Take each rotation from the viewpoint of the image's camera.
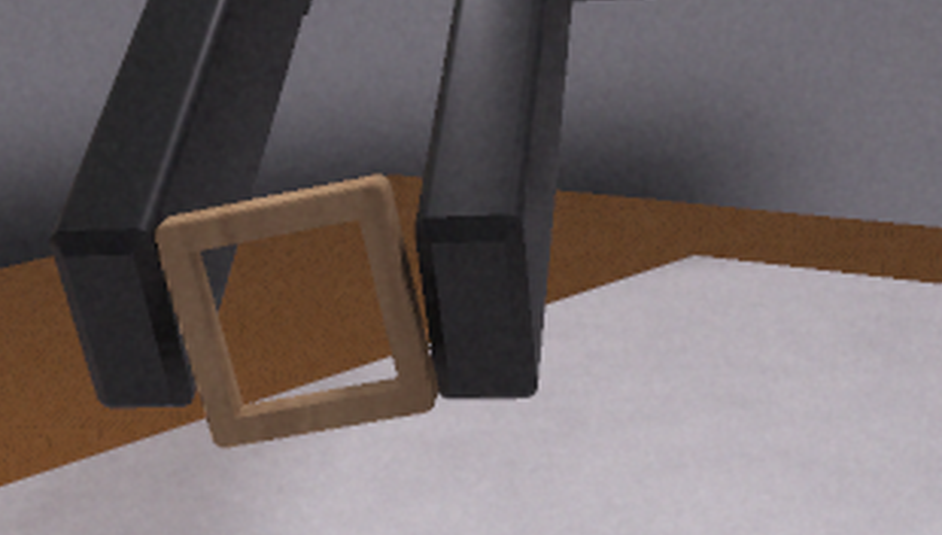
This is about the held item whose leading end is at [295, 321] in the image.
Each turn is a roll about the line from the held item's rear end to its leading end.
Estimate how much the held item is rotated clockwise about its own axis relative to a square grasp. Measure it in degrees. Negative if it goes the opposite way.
-9
